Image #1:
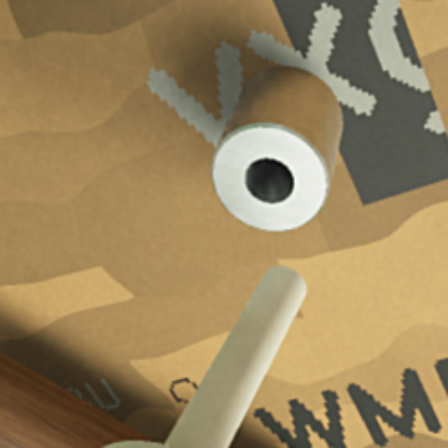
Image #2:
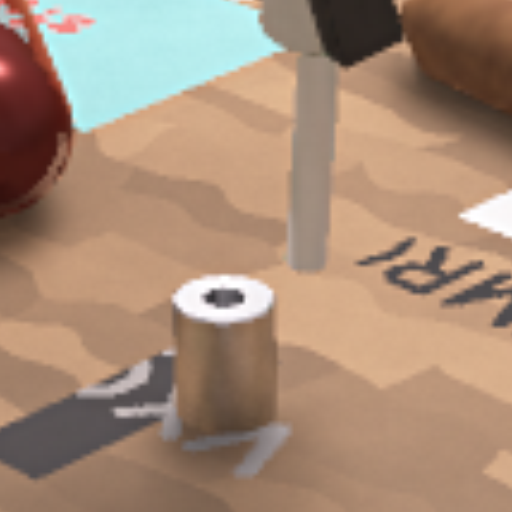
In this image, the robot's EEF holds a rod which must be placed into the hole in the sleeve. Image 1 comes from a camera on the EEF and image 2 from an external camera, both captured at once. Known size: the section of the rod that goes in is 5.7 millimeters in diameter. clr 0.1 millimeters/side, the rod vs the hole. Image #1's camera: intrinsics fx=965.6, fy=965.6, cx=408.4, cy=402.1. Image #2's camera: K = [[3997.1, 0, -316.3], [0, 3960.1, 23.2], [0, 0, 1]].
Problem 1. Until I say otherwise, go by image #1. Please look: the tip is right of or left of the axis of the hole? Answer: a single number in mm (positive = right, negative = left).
5

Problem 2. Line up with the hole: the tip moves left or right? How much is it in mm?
left, 5 mm

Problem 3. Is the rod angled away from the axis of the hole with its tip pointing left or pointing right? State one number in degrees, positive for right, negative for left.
9

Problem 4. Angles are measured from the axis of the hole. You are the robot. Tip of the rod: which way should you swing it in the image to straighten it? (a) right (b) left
b

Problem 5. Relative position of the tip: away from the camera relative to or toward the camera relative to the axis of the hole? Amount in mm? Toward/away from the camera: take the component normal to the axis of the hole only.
away, 12 mm

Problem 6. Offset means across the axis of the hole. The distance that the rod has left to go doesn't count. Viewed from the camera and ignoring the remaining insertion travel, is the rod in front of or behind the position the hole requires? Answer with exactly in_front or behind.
behind
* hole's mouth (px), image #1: [269, 181]
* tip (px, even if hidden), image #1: [285, 283]
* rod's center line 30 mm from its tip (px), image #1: [199, 440]
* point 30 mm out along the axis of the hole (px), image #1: [222, 328]
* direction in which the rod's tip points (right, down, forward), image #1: [0.19, -0.63, 0.75]
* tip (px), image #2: [306, 263]
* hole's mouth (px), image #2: [223, 297]
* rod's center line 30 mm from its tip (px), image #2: [317, 82]
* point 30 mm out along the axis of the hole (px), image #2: [218, 101]
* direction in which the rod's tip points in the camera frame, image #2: [0.03, 0.85, 0.52]
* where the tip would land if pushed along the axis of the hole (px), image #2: [306, 275]
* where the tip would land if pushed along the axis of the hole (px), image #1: [287, 274]

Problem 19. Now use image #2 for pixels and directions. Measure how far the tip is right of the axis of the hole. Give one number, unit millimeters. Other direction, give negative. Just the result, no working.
11

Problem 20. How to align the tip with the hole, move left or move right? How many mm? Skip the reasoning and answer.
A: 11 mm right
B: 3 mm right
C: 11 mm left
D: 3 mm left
C
